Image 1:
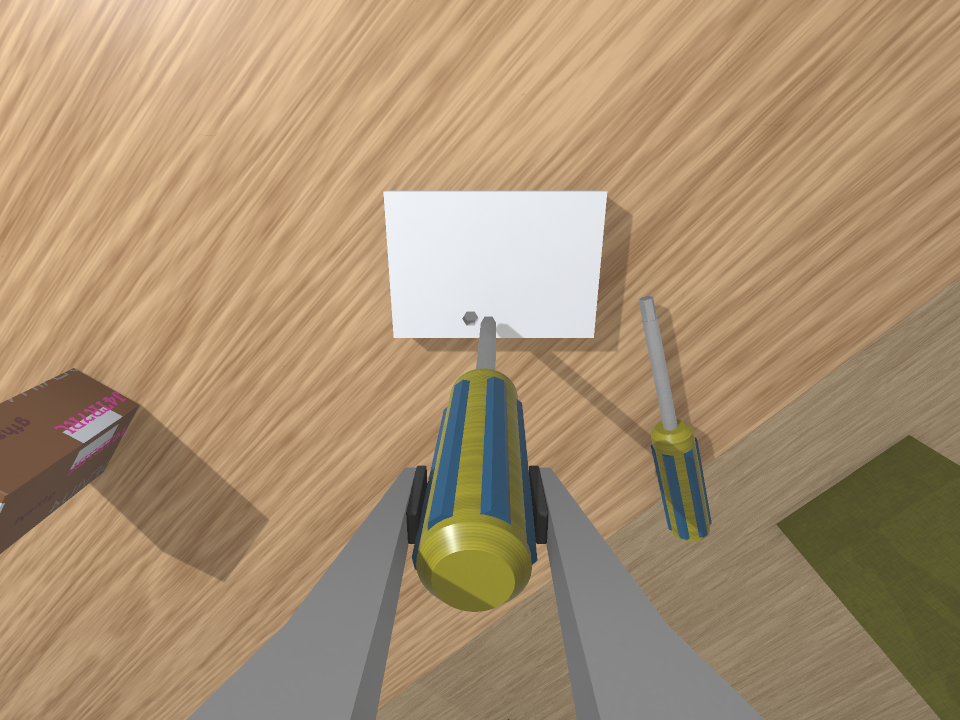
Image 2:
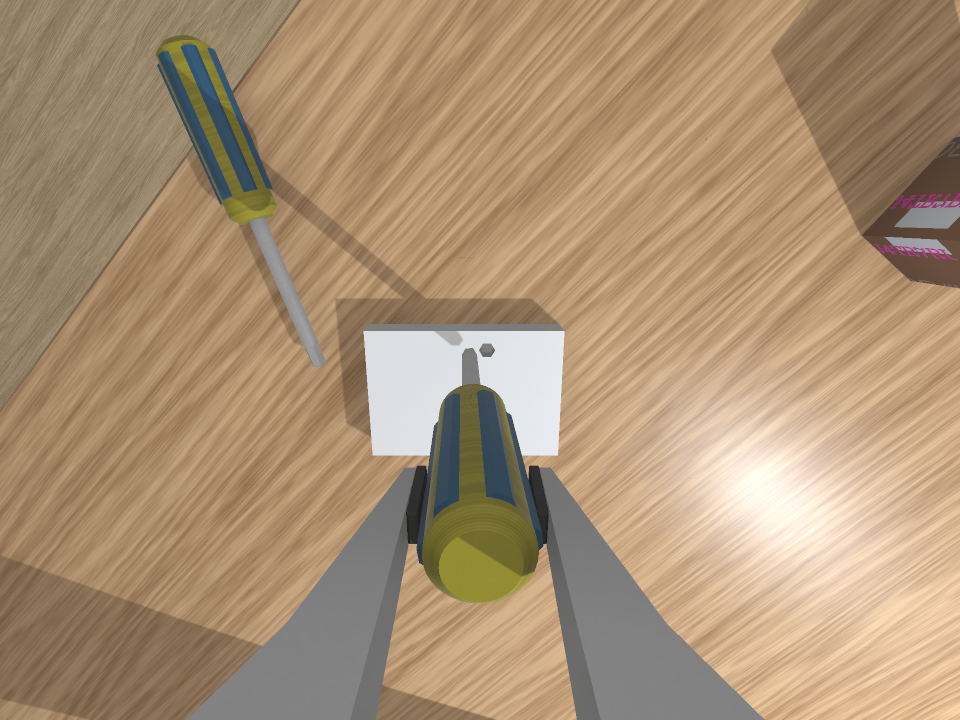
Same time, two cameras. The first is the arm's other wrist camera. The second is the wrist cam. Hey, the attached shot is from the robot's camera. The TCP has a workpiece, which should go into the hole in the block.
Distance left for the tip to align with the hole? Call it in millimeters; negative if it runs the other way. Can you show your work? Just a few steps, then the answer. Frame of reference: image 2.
Tip at (469, 354), hole at (487, 350)
Gap along the axis ≈ 6.1 mm
Pushed straight in, it lands at (469, 350)
Its miss has a component of 17.3 px left
Scale that way ≈ 2.2 px/mm
Offset = 17.3 / 2.2 = 7.9 mm
So: -7.9
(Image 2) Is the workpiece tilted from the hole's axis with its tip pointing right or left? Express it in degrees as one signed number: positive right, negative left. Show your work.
Tip at (469, 354)
50 mm back along its center line: (471, 391)
If it were straight, that would be at (466, 395)
The difference has a component of 5.2 px right
At about 2.93 px/mm, that's 5.2 / 2.93 = 1.8 mm
Its back end leans asin(1.8 / 50) = 2° that way, so its tip points left
So: -2
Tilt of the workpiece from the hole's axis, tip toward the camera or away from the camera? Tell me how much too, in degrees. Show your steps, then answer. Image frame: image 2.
Tip at (469, 354)
50 mm back along its center line: (471, 391)
If it were straight, that would be at (466, 395)
The difference has a component of 3.4 px toward the camera
At about 2.74 px/mm, that's 3.4 / 2.74 = 1.2 mm
Its back end leans asin(1.2 / 50) = 1° that way, so its tip points away from the camera
So: 1° away
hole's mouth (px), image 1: (470, 318)
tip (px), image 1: (488, 322)
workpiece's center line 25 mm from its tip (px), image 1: (487, 343)
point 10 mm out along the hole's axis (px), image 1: (470, 325)
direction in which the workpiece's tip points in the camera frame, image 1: [0.04, -0.39, 0.92]
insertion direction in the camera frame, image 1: [0.00, -0.37, 0.93]
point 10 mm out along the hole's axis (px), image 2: (487, 356)
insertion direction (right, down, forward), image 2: [0.00, -0.29, 0.96]
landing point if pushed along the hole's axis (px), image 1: (488, 318)
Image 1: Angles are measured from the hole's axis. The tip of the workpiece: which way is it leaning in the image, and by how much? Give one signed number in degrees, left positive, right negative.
-2°
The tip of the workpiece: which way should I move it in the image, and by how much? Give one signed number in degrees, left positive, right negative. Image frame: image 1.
2°
